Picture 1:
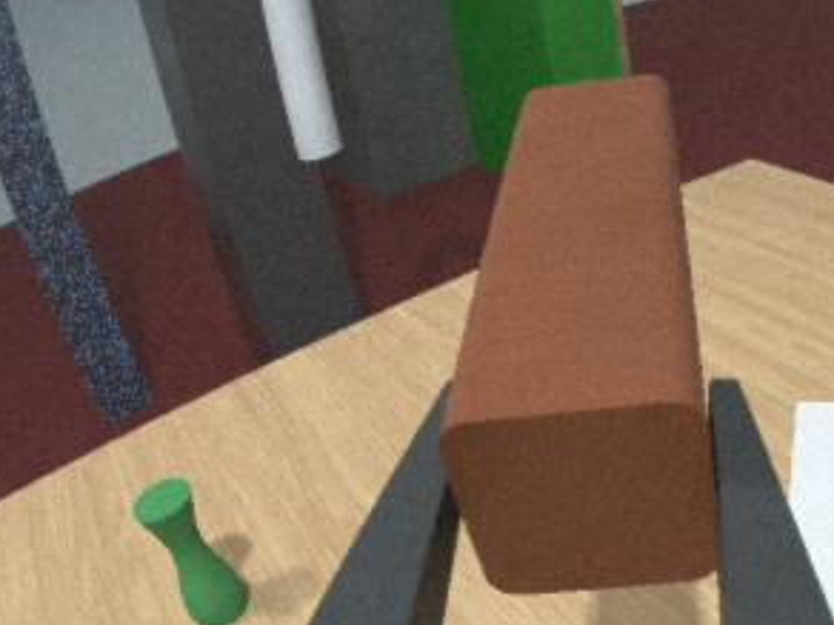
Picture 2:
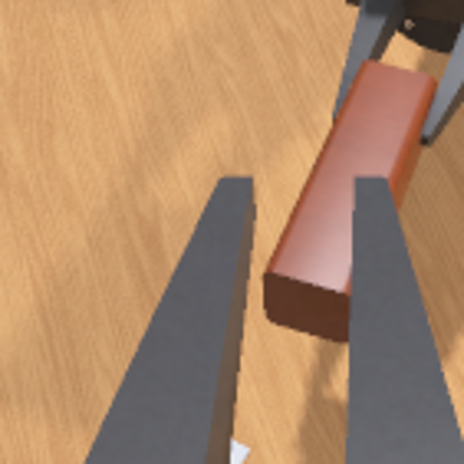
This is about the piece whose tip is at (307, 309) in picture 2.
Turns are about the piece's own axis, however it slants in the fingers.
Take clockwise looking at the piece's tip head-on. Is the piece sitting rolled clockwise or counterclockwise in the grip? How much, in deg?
Clockwise, 6°

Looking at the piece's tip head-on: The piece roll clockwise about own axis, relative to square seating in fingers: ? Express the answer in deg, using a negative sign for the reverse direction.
6

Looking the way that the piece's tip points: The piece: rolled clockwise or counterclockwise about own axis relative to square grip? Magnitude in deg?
Counterclockwise, 6°
